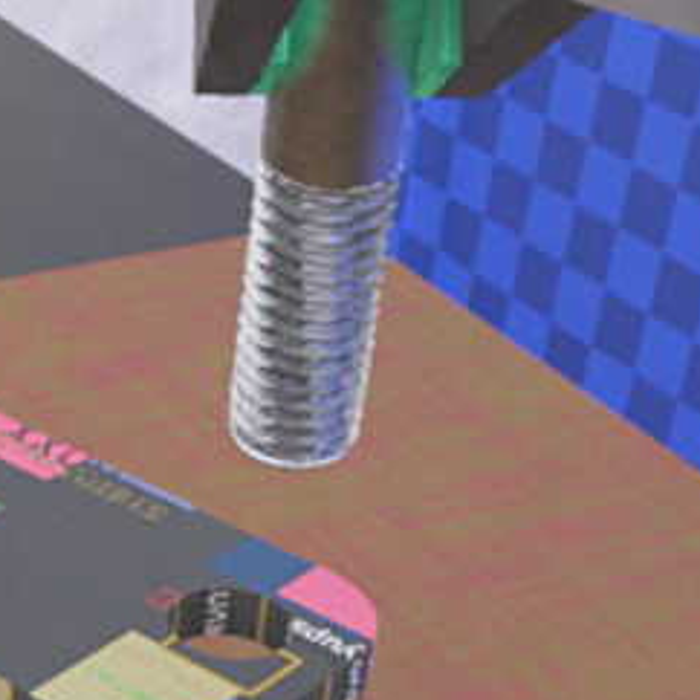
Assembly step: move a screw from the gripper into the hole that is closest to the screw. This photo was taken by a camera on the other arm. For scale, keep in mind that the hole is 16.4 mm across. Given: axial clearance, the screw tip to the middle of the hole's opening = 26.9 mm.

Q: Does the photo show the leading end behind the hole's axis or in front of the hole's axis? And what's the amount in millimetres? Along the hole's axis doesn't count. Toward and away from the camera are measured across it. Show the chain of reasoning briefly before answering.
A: Leading end at (292, 432), hole at (231, 622)
Gap along the axis ≈ 26.9 mm
Pushed straight in, it lands at (267, 617)
Its miss has a component of 9.2 px away from the viewer
Scale that way ≈ 4.23 px/mm
Offset = 9.2 / 4.23 = 2.2 mm
So: 2.2 mm behind
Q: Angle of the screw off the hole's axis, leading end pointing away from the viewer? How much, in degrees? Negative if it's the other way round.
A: 10
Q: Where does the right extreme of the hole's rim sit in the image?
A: (294, 630)
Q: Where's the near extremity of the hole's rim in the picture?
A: (226, 658)
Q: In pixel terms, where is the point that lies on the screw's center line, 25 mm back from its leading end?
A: (316, 256)
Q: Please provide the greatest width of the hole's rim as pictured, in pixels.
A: 127
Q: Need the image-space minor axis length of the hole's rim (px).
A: 69
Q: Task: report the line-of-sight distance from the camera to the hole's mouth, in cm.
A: 28.2 cm
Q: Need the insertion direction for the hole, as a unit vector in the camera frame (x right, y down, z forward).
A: [-0.05, 0.78, 0.63]
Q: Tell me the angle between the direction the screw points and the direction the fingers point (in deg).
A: 48
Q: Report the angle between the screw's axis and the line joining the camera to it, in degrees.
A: 52
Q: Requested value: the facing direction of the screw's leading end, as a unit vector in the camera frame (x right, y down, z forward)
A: [-0.03, 0.66, 0.75]
